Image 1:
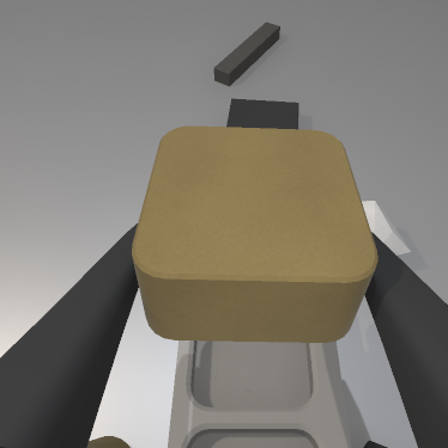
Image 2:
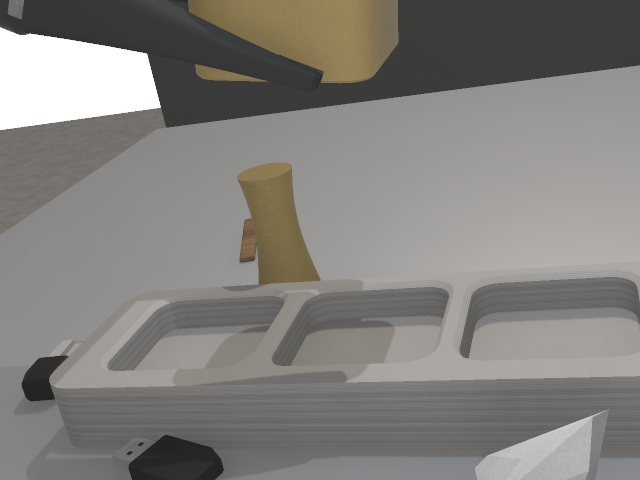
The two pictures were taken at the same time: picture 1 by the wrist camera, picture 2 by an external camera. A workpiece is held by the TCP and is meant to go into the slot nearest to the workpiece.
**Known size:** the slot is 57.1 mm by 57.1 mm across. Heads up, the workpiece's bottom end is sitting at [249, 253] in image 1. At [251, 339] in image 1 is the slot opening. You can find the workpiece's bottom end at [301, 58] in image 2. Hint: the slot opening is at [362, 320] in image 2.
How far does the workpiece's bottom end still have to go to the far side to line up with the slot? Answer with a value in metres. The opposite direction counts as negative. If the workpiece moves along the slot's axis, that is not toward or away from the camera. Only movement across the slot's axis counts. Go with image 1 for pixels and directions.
0.0043

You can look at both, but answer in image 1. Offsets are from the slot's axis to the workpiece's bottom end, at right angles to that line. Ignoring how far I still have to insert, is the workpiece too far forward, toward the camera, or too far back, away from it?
It's too far forward.

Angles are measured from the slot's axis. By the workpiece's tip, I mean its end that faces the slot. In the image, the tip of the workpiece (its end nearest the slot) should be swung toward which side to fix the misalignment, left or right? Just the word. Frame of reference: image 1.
right

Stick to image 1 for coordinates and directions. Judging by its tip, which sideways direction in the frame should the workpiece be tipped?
Right

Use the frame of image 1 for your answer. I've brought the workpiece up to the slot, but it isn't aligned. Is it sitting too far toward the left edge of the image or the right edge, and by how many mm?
The left edge, 1.8 mm

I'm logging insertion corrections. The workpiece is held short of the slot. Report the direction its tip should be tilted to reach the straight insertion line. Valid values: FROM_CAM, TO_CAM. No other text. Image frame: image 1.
FROM_CAM

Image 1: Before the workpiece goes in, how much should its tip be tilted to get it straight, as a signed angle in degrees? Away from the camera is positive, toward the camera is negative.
+8.9°

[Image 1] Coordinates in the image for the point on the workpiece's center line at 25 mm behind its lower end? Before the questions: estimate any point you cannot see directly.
[253, 196]

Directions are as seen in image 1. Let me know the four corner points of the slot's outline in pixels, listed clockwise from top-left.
[198, 284], [304, 284], [316, 406], [188, 406]

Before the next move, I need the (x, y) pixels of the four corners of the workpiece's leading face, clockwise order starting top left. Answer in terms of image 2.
[191, 79], [249, 38], [399, 40], [367, 83]

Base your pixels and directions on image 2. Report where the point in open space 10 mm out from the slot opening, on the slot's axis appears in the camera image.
[357, 295]

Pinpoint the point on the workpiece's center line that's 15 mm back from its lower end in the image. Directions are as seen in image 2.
[299, 11]

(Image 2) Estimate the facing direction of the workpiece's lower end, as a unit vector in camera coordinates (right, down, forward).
[0.05, 0.90, 0.44]

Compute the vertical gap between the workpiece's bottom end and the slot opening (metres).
0.0946 m

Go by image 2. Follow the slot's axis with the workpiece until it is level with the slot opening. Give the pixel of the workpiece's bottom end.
[352, 318]

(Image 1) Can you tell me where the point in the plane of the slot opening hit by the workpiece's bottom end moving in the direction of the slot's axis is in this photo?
[247, 348]

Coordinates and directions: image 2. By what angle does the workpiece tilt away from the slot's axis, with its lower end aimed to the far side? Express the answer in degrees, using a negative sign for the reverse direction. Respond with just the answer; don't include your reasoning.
5.1

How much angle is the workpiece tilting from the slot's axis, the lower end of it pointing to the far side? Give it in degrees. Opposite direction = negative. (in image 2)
5.1
